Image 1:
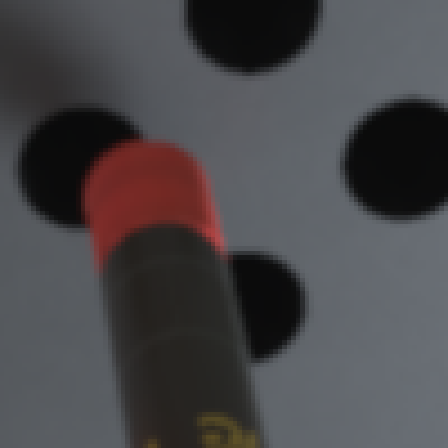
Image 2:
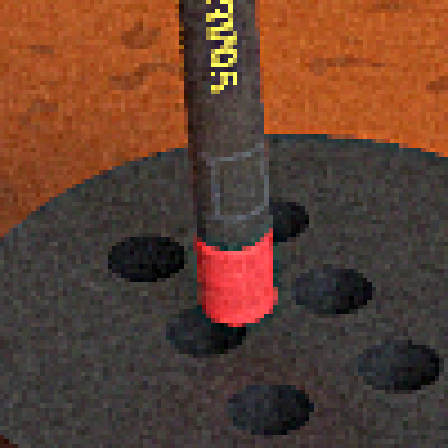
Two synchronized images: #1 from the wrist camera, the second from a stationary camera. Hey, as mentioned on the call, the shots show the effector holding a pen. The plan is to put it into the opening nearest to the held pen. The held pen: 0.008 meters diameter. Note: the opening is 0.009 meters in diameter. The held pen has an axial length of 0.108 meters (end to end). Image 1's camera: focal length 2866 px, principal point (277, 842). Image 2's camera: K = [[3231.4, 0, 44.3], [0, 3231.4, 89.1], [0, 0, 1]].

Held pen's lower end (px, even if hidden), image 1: (145, 187)
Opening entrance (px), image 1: (84, 169)
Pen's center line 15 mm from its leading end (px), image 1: (171, 315)
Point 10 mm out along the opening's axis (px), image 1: (98, 241)
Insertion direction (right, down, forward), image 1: [-0.14, -0.63, 0.76]
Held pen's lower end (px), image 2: (237, 306)
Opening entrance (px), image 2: (206, 331)
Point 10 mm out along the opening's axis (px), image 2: (202, 255)
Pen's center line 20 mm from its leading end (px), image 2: (227, 157)
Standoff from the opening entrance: 3.7 mm
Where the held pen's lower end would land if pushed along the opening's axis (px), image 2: (239, 334)
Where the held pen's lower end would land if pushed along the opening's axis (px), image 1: (139, 161)
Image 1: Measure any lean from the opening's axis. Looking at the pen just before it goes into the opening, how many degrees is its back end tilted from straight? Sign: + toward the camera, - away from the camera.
-4°
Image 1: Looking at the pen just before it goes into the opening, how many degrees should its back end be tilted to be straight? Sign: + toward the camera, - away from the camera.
+4°
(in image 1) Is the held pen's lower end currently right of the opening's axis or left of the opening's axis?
Right
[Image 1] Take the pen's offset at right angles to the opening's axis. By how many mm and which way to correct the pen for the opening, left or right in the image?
3.6 mm left
